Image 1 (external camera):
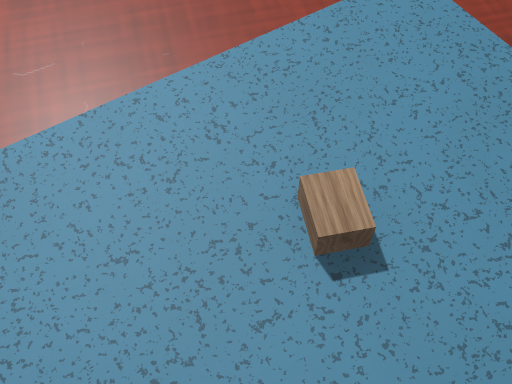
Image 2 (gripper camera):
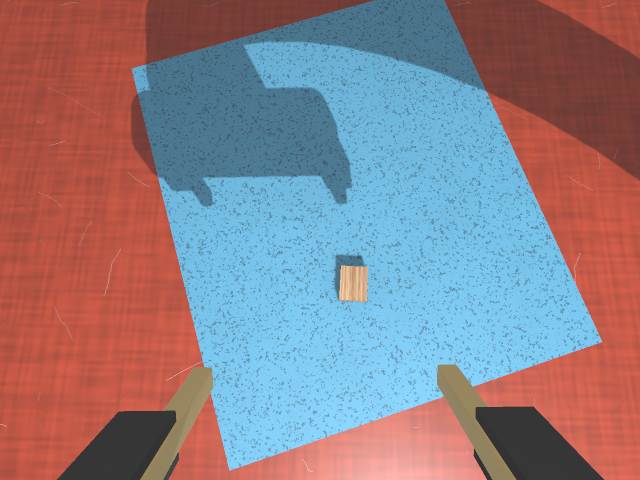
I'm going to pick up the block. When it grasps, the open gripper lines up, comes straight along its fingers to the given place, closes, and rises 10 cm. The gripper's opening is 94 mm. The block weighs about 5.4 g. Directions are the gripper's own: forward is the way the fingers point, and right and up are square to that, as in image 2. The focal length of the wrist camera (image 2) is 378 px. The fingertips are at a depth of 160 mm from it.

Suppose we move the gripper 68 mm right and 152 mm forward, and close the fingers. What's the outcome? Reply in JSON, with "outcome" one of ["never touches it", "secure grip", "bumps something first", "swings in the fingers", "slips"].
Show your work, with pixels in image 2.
Open fingertips: [349, 283] and [464, 281]
Their height above the table: 9 mm
Way in: a finger hits the block at [348, 289].
Answer: {"outcome": "bumps something first"}
